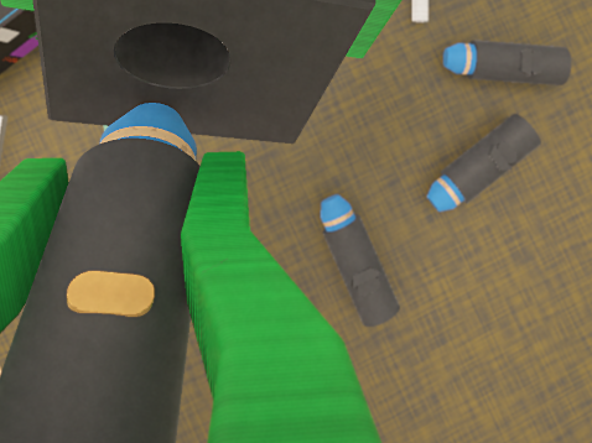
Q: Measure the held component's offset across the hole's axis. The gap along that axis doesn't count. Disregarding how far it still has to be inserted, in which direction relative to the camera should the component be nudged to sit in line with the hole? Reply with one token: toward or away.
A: toward
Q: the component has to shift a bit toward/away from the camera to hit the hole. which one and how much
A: toward, 15.6 mm
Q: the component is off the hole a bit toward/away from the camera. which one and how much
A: away, 15.6 mm
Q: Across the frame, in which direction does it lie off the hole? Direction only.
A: left
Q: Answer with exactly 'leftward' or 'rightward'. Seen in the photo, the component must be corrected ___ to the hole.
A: rightward
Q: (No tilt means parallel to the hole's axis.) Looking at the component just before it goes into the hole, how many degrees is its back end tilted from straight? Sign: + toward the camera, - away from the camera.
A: +16.0°
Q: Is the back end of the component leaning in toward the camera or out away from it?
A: toward
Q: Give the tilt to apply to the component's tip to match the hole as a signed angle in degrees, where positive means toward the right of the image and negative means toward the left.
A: -3.6°
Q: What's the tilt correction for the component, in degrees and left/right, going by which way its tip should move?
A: 3.6° left
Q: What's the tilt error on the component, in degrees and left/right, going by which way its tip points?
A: 3.6° right
